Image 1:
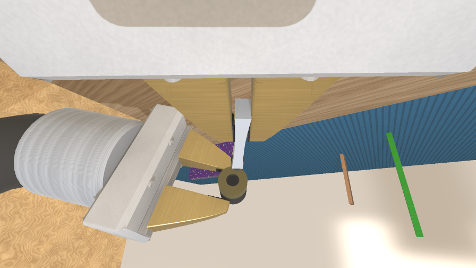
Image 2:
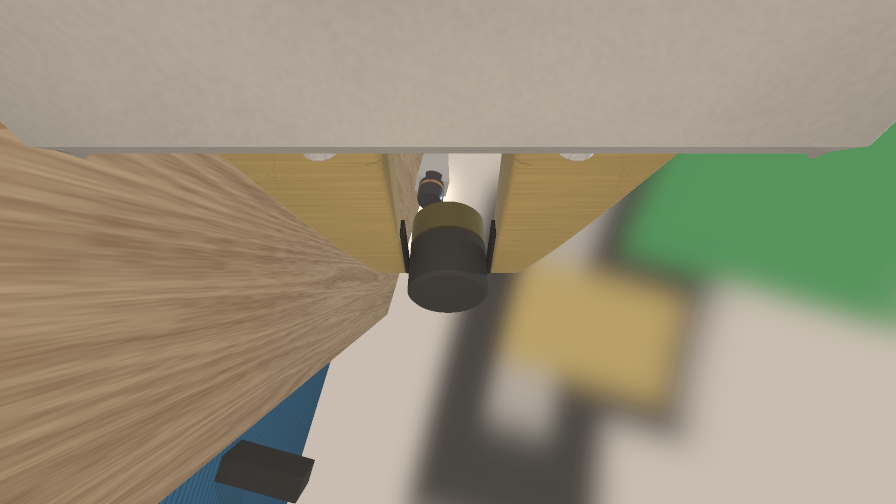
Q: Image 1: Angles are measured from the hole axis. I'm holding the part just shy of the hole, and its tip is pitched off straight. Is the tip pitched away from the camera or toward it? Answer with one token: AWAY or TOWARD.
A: AWAY
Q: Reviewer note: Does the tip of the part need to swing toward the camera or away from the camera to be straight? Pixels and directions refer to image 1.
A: The tip needs to swing 4° toward the camera.
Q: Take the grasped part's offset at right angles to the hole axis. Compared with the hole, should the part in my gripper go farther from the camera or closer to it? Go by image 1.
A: It should go closer to the camera.
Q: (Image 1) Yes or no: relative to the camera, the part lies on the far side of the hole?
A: Yes
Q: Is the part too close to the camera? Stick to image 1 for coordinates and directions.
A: No.
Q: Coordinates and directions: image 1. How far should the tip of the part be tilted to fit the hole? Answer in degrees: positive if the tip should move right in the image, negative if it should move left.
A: +2°
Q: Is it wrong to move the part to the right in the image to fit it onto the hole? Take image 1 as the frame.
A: Yes
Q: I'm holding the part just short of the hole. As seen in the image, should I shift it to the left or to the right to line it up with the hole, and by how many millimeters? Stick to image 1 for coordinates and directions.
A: To the left, 3.2 mm
